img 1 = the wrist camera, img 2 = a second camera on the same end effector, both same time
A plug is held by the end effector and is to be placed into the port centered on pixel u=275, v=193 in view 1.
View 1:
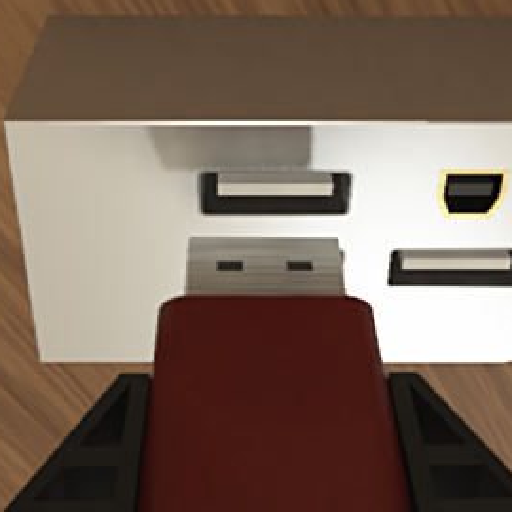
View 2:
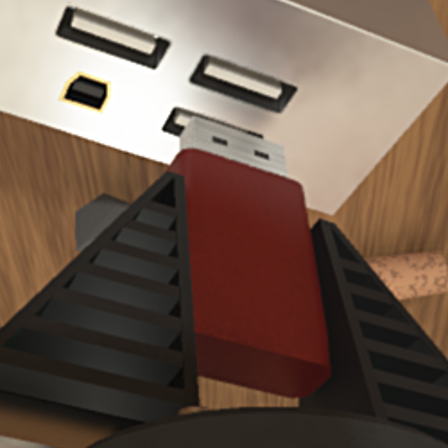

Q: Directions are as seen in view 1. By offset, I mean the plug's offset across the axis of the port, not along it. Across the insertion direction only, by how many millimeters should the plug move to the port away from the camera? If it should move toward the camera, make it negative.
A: -4.8 mm

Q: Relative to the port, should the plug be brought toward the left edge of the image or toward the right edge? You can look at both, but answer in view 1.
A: It should be brought toward the right edge.

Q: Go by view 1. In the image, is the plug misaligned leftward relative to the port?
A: Yes

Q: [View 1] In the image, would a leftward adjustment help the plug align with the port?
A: No
